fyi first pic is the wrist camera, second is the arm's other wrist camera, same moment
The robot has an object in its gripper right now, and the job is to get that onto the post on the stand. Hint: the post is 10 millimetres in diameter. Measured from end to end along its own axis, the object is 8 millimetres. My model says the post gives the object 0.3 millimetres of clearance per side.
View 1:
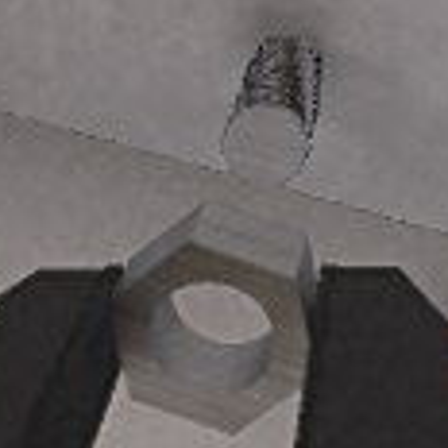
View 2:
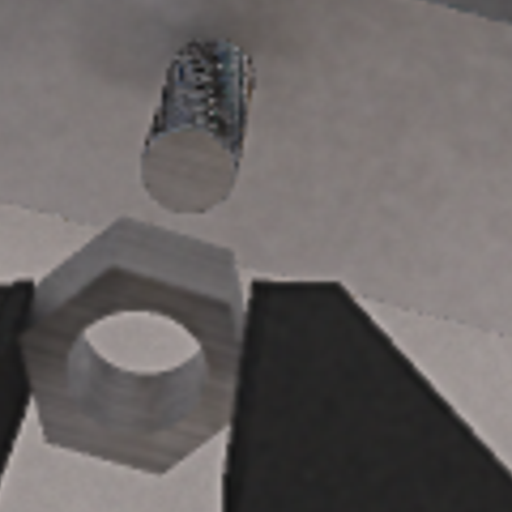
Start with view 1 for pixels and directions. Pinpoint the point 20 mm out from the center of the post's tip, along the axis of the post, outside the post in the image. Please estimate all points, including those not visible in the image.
(242, 225)
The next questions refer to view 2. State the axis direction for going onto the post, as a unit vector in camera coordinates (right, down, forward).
[-0.01, -0.30, 0.95]
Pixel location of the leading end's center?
(146, 315)
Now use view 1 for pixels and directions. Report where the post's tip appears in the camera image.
(265, 146)
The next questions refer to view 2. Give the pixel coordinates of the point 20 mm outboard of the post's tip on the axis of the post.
(163, 270)
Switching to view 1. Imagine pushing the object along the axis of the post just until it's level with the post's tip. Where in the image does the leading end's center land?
(266, 159)
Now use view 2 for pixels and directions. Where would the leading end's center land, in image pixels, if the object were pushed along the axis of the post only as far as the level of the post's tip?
(186, 158)
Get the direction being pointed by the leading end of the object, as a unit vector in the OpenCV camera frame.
[-0.06, -0.29, 0.95]
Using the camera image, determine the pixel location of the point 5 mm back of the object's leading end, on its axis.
(140, 348)
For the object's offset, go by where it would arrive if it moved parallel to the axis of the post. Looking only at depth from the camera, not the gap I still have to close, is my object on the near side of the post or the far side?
It's on the near side.
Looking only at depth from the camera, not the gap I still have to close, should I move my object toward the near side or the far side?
Toward the far side.
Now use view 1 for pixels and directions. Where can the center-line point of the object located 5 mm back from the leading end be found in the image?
(219, 319)
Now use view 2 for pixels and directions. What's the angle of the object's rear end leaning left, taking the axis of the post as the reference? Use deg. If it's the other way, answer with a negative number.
-2
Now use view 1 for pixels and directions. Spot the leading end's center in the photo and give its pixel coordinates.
(229, 290)
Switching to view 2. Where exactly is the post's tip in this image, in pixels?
(188, 172)
